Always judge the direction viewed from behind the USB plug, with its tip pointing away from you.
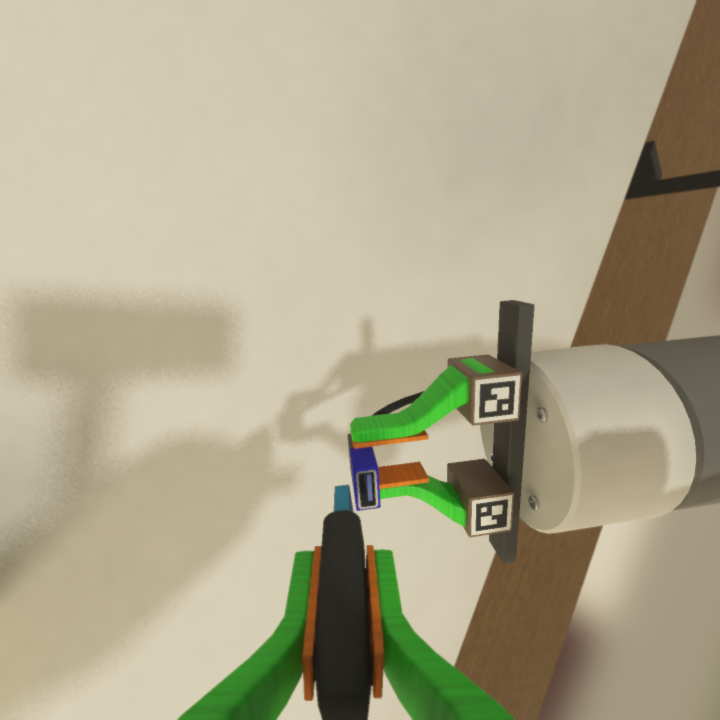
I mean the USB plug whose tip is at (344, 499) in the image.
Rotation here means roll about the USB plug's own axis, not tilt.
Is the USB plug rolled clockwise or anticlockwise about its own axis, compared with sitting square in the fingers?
anticlockwise
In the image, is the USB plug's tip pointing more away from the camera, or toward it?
away
